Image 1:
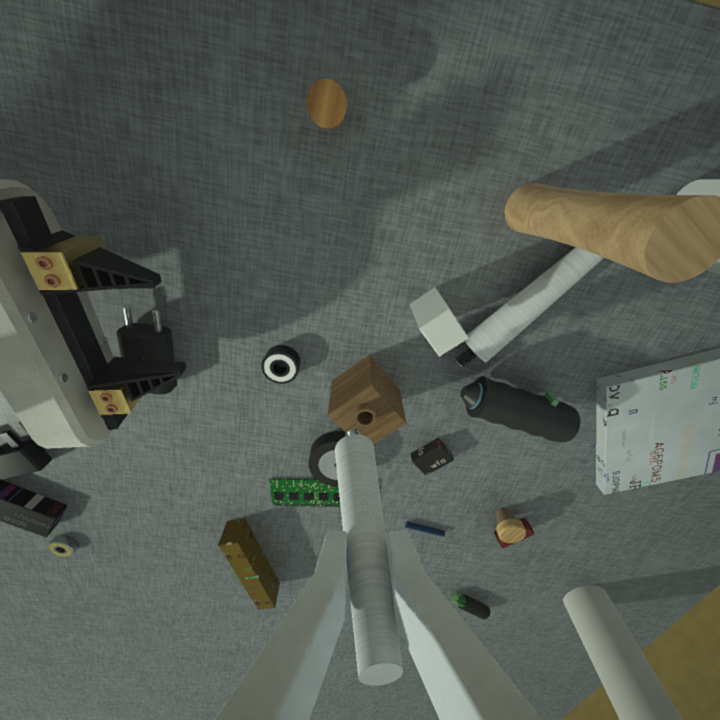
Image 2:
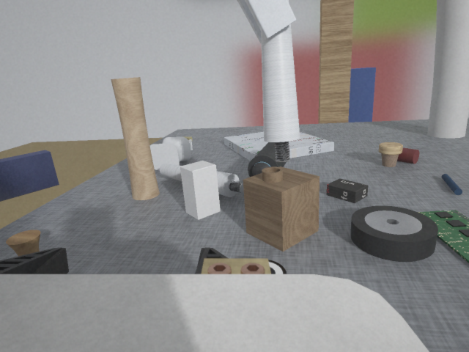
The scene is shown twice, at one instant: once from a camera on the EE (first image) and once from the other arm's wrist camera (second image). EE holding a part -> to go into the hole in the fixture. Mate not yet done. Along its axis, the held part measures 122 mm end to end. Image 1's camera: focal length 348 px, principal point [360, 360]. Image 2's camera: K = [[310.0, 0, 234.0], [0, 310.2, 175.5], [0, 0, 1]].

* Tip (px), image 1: [352, 434]
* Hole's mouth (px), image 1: [365, 418]
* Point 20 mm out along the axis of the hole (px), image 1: [366, 438]
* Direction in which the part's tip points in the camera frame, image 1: [-0.09, -0.45, 0.89]
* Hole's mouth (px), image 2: [272, 169]
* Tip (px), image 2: [282, 160]
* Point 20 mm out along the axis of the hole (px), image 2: [271, 142]
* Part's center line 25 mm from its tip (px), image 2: [280, 123]
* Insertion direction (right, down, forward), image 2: [0.07, 0.94, 0.32]
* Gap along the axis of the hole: 8.7 mm
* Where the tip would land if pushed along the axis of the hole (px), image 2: [283, 173]
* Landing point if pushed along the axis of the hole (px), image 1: [352, 425]
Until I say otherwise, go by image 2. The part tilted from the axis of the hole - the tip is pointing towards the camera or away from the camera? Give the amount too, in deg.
5° towards
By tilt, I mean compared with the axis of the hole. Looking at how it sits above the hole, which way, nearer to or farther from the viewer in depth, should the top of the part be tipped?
Toward the viewer
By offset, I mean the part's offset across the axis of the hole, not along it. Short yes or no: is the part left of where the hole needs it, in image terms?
No
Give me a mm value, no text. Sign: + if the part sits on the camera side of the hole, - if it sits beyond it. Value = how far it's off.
7.4
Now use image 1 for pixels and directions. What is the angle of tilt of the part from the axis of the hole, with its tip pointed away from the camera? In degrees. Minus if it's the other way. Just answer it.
1
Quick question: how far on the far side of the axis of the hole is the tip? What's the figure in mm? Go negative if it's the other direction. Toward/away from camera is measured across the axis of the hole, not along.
6.2
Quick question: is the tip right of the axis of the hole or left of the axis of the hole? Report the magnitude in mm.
8.4 mm left
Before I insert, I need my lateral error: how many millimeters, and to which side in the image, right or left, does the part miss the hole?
8.4 mm, left
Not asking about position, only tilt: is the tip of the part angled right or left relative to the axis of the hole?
Left
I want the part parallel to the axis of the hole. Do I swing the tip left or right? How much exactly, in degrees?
5° right
